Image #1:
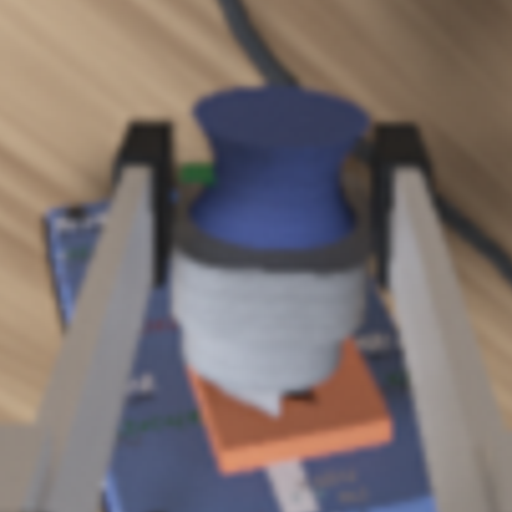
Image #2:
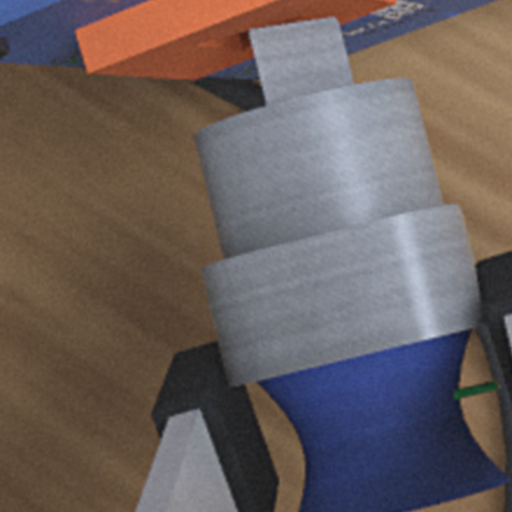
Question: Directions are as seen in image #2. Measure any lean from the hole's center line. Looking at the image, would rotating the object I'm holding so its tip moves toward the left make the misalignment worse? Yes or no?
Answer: No
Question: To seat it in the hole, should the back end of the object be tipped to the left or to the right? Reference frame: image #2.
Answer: right
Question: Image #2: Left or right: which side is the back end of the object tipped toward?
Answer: Left
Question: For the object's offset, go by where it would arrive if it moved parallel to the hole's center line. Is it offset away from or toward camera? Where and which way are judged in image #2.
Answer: Toward
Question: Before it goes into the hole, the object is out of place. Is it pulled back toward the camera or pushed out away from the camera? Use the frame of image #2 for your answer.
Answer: Pulled back
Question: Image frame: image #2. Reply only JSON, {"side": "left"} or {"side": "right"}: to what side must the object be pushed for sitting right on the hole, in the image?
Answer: {"side": "left"}
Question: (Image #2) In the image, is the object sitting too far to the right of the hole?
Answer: Yes
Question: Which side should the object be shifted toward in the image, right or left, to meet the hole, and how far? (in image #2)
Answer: Left, 4 mm
